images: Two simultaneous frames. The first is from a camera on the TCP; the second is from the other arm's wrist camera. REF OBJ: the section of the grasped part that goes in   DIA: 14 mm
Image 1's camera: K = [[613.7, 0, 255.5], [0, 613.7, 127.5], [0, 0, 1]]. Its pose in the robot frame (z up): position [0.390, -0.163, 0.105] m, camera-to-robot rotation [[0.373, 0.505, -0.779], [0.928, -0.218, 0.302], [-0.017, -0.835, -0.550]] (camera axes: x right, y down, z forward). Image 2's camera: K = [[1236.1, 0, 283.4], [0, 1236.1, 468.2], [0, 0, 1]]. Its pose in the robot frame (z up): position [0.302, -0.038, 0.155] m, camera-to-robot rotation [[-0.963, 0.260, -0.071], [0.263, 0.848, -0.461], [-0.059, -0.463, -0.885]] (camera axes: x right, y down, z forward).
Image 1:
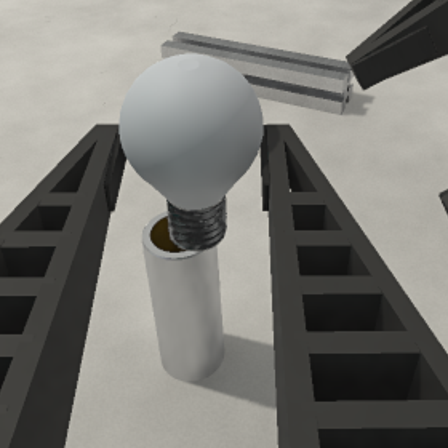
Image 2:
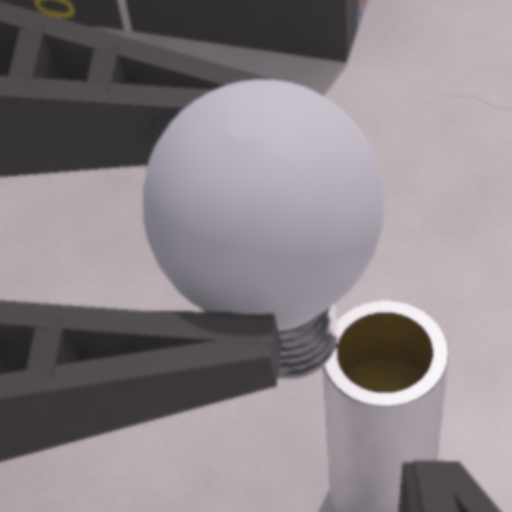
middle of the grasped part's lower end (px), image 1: (198, 231)
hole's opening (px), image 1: (178, 232)
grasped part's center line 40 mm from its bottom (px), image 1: (190, 92)
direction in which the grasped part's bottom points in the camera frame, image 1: [-0.02, 0.80, 0.60]
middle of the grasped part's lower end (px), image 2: (292, 341)
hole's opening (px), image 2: (384, 351)
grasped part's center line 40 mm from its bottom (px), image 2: (254, 161)
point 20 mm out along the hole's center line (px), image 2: (386, 275)
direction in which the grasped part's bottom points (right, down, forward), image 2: [0.12, 0.44, 0.89]
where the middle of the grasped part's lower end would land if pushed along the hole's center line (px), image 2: (296, 385)
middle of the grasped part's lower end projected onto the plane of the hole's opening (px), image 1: (201, 268)
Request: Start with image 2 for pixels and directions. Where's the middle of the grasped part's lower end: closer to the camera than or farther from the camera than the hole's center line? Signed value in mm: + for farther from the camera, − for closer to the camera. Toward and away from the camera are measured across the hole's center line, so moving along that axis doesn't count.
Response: -5
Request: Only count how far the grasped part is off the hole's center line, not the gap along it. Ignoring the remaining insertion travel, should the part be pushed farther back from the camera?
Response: Yes.
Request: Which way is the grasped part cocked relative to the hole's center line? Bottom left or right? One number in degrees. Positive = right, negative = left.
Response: 3
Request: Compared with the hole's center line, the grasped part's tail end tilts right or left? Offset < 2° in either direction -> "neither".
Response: left
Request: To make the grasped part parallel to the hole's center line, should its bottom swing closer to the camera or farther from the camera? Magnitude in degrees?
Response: closer, 1°
